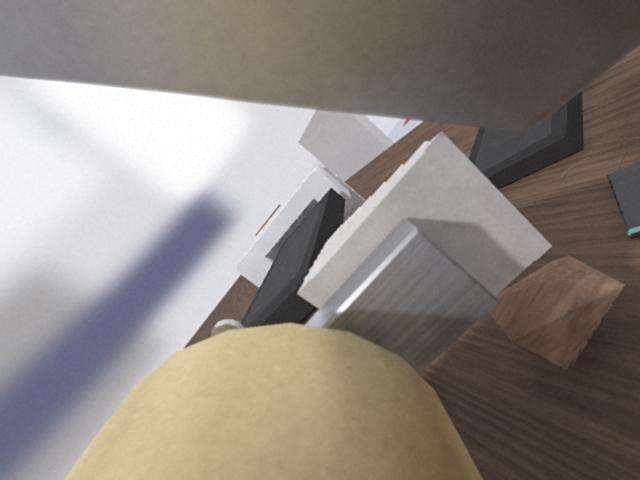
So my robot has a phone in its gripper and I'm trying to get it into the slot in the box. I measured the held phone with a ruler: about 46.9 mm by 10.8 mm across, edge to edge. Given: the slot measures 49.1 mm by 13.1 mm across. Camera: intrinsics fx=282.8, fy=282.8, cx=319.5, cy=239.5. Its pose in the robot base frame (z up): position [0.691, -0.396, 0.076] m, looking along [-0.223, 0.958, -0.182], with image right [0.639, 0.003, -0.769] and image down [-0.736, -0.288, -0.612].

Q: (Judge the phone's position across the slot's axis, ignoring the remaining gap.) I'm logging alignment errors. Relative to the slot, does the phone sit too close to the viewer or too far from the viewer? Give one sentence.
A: It sits too close to the viewer.
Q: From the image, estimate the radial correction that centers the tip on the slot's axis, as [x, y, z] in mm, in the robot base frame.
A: [-14.2, 0.6, 1.2]
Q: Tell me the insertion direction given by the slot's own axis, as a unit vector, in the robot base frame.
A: [0.04, 1.00, 0.00]
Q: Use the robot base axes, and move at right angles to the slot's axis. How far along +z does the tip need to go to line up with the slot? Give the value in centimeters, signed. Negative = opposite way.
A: +0.12
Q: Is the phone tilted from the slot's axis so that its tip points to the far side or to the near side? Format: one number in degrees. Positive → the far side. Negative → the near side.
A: -6
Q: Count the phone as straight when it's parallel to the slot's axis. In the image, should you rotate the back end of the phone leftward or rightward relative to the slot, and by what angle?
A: Rightward, 3°
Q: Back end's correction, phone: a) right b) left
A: a
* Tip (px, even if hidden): (313, 221)
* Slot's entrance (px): (297, 235)
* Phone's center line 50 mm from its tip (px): (299, 259)
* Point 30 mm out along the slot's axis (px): (291, 252)
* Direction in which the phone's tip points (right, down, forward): [0.10, -0.41, 0.91]
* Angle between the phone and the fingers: 11 degrees
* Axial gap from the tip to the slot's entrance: 0.27 cm
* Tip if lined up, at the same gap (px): (297, 236)
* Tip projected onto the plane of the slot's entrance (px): (313, 220)
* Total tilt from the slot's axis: 7 degrees
